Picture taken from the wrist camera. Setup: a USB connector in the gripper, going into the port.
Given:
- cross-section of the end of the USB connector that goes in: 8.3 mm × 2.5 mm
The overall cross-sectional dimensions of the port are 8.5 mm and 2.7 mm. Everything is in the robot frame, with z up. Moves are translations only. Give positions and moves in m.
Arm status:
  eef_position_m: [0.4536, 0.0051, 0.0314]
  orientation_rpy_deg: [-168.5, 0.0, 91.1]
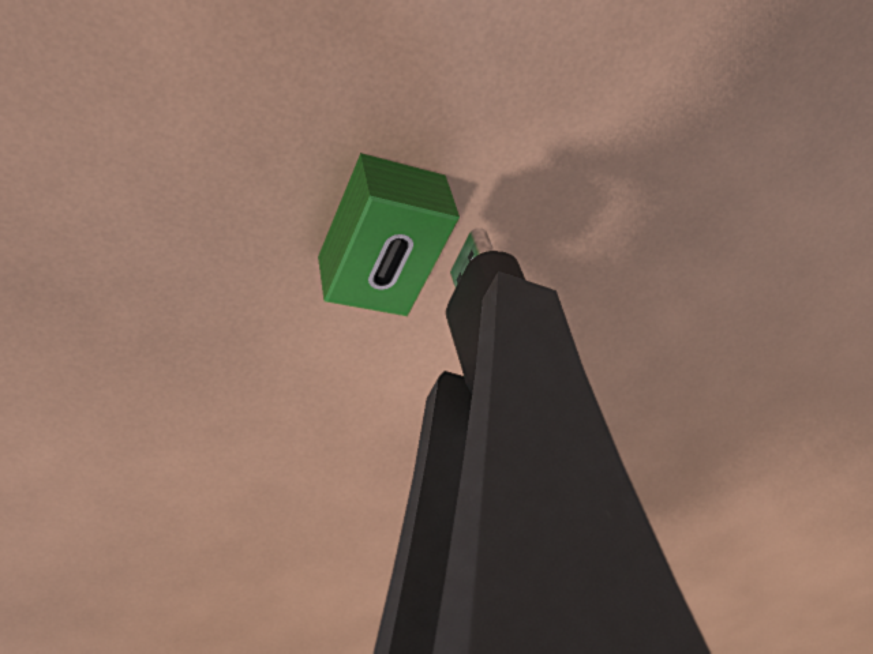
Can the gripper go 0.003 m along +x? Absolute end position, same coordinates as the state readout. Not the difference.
[0.4566, 0.0051, 0.0314]
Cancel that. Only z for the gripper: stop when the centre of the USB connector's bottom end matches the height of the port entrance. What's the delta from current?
[0.0000, 0.0000, -0.0048]
